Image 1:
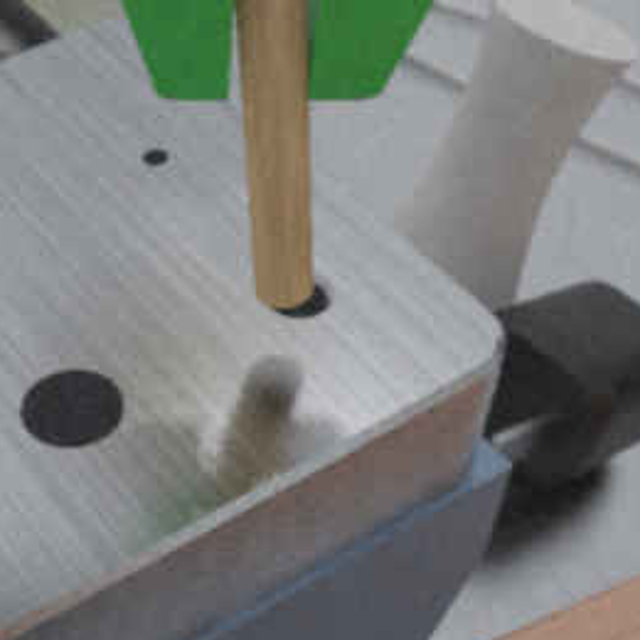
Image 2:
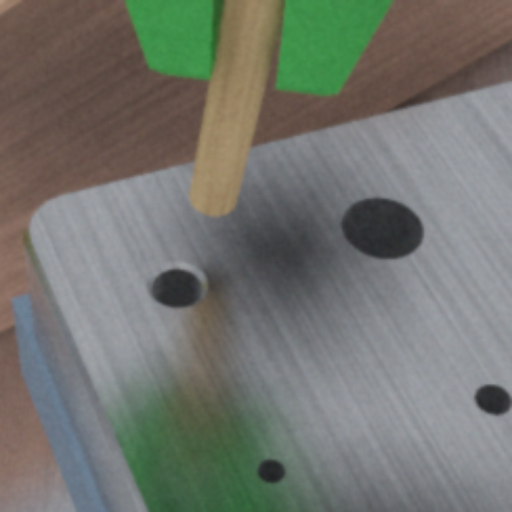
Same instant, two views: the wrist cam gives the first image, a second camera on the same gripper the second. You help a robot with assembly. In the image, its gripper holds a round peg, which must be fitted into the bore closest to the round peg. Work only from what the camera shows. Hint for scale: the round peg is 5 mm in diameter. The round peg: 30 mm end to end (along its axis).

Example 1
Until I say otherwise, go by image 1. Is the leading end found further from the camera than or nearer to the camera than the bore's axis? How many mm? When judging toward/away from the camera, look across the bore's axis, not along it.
nearer, 6.8 mm

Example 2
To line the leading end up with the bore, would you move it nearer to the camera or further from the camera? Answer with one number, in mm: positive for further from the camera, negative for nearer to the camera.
+6.8

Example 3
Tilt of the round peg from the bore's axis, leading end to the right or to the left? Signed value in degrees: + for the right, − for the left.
+5

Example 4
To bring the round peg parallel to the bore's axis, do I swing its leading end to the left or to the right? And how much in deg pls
left, 5 deg

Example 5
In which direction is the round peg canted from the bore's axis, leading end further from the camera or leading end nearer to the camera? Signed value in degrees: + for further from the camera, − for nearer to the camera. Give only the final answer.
-4

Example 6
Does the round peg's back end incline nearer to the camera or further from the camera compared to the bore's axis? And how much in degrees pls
further, 4 deg
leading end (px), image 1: (284, 292)
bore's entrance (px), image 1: (298, 294)
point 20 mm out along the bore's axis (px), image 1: (313, 103)
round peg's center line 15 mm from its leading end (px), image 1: (276, 132)
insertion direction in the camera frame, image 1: [0.04, 0.55, 0.83]
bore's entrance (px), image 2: (177, 284)
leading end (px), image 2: (212, 199)
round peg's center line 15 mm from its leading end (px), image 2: (236, 89)
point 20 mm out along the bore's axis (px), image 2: (188, 136)
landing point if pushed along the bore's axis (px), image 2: (207, 242)
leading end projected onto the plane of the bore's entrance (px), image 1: (280, 346)

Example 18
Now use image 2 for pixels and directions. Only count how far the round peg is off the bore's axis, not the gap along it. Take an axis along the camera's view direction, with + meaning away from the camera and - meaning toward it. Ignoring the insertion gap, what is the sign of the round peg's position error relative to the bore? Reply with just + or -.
+

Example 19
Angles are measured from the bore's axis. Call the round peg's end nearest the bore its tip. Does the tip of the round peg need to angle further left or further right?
Further right

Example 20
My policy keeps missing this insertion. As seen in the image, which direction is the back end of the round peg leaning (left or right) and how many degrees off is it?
Right, 4 degrees
